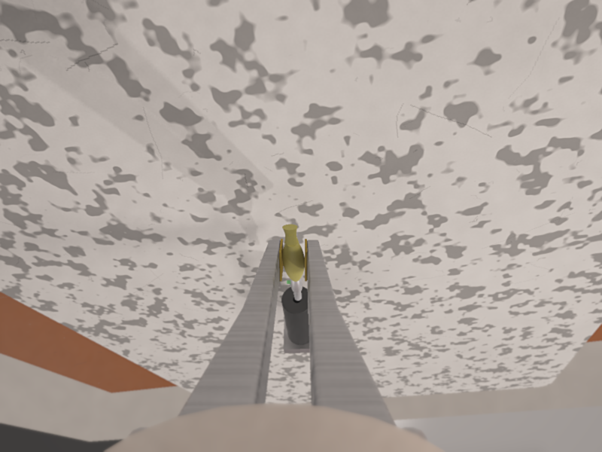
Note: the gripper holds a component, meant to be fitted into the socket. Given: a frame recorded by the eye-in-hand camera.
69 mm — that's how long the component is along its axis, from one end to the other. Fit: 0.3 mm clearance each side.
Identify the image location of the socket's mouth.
(296, 299)
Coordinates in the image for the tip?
(298, 297)
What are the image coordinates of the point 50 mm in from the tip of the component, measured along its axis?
(292, 251)
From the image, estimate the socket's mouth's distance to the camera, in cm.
22.0 cm
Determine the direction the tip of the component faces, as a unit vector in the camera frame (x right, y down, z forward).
[0.04, 0.53, 0.85]
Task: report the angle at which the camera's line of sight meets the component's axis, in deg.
21.9°
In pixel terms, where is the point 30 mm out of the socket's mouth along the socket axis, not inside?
(293, 271)
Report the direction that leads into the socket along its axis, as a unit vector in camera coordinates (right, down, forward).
[0.05, 0.59, 0.80]
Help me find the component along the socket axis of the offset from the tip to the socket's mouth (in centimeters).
0.84 cm
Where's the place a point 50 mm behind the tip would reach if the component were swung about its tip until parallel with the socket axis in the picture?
(291, 243)
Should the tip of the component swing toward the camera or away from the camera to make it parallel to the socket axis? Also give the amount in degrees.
toward, 4.7°
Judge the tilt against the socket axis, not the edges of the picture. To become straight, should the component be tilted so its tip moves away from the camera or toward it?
It should be tilted so its tip moves toward the camera.
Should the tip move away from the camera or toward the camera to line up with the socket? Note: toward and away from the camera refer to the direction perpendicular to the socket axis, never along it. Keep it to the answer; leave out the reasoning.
away
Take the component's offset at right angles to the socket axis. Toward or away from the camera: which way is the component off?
Toward the camera
